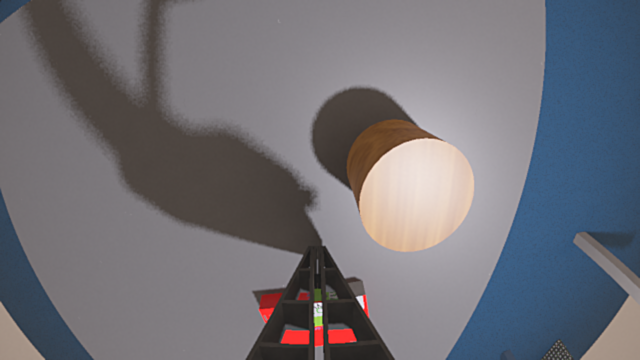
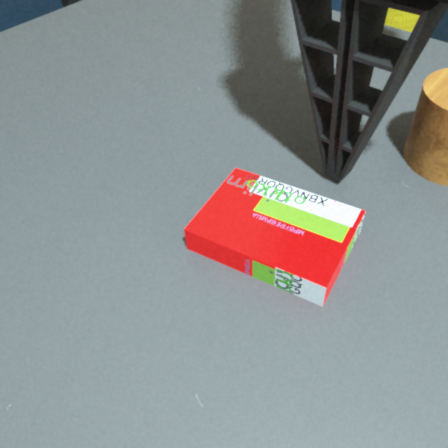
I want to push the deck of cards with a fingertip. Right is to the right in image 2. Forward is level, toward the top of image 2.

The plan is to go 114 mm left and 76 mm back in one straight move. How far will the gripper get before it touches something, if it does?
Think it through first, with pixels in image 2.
Path of the gripper's tip: (337, 172) to (151, 271)
Height above the table: 5 mm to 5 mm
After 33 mm, a finger hits the deck of cards at (305, 191).
Answer: About 33 mm
